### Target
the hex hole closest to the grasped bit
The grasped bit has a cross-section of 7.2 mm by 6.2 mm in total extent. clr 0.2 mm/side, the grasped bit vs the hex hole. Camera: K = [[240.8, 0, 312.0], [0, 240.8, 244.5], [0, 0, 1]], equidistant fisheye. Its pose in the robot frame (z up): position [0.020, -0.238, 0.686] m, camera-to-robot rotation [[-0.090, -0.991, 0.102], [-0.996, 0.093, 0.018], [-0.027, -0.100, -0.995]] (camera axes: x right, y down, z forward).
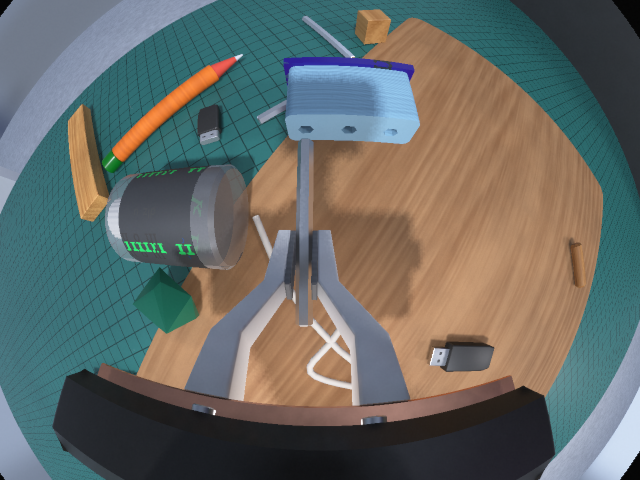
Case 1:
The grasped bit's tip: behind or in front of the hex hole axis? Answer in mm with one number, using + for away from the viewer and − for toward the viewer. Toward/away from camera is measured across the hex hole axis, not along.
0.0
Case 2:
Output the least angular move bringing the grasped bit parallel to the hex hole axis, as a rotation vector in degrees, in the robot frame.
[0, 0, 0]
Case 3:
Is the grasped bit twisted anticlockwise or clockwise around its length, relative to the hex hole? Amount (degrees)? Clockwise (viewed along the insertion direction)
Can't tell exactly from this view: somewhere between 7 degrees clockwise and 22 degrees anticlockwise. I'd look again from closer, or from another side.
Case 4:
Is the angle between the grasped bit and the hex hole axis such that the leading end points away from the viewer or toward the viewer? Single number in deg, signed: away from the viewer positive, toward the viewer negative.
0
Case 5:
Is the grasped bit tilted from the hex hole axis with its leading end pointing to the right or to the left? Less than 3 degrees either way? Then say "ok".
ok
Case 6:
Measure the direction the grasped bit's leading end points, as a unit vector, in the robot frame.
[1.00, -0.09, 0.00]
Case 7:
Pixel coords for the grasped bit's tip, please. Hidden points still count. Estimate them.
[305, 141]
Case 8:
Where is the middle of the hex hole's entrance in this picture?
[305, 129]
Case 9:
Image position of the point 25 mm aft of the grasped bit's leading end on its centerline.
[304, 191]
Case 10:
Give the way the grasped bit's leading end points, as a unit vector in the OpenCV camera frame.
[0.00, -1.00, 0.10]
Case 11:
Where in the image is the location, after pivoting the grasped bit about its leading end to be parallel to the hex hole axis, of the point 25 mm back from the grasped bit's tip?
[304, 191]
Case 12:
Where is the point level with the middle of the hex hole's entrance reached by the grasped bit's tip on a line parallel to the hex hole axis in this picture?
[305, 129]
